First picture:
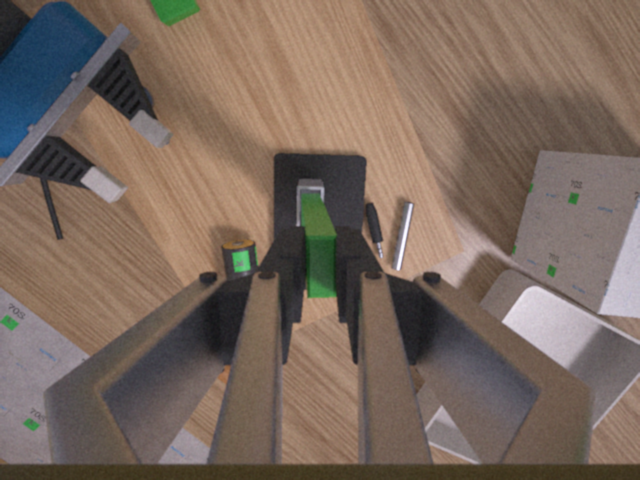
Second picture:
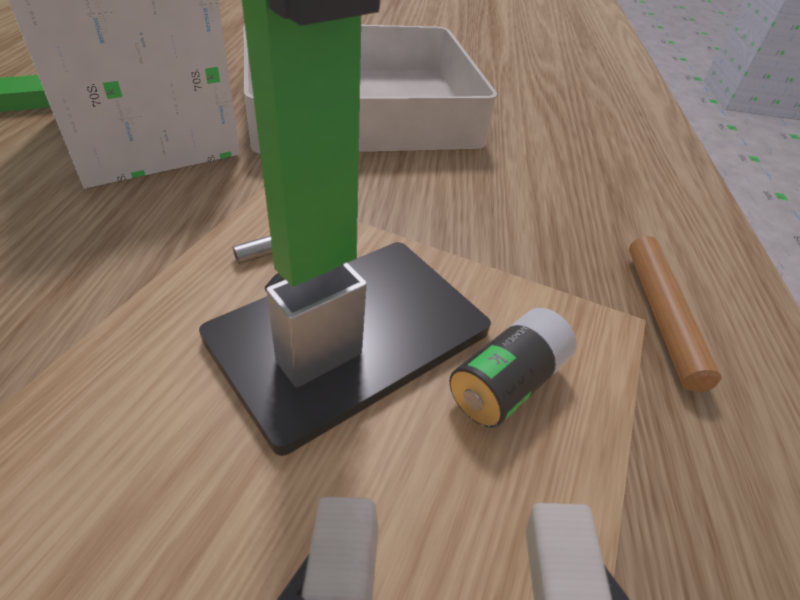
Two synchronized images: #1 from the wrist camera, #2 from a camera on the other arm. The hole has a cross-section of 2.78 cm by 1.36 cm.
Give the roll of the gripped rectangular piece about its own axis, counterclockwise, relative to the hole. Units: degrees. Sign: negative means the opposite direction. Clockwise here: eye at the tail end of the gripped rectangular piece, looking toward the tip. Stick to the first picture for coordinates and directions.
+2
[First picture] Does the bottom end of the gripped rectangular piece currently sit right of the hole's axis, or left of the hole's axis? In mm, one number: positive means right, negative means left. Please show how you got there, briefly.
Tip at [310, 213], hole at [310, 210]
Gap along the axis ≈ 8.9 mm
Pushed straight in, it lands at [310, 210]
Its miss has a component of 0.3 px right
Scale that way ≈ 1.52 px/mm
Offset = 0.3 / 1.52 = 0.2 mm
Answer: +0.2
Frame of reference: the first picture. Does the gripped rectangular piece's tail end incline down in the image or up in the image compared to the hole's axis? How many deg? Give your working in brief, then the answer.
Tip at [310, 213]
50 mm back along its center line: [314, 234]
If it were straight, that would be at [311, 233]
The difference has a component of 0.7 px down in the image
At about 1.9 px/mm, that's 0.7 / 1.9 = 0.4 mm
Its tail end leans asin(0.4 / 50) = 0° that way
Answer: 0 degrees
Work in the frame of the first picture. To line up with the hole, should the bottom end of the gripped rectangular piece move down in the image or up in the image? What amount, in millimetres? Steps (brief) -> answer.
Tip at [310, 213], hole at [310, 210]
Gap along the axis ≈ 8.9 mm
Pushed straight in, it lands at [310, 210]
Its miss has a component of 0.0 px down in the image
Scale that way ≈ 1.49 px/mm
Offset = 0.0 / 1.49 = 0.0 mm
Answer: 0.0 mm
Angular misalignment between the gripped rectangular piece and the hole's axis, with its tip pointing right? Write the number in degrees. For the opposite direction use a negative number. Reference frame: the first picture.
-2
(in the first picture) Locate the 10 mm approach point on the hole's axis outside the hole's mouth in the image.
[310, 213]
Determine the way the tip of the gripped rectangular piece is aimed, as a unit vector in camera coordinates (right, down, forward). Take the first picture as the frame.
[-0.07, -0.28, 0.96]
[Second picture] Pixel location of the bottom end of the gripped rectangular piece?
[316, 266]
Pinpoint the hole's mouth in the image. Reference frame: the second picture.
[317, 285]
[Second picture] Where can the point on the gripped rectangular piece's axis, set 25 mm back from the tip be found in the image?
[313, 203]
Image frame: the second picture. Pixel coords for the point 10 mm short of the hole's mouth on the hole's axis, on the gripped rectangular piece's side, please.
[316, 264]
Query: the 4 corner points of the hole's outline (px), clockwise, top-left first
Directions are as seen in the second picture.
[272, 289], [340, 260], [361, 282], [292, 313]
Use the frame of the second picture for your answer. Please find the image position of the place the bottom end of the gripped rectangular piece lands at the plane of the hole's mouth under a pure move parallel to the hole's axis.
[317, 285]
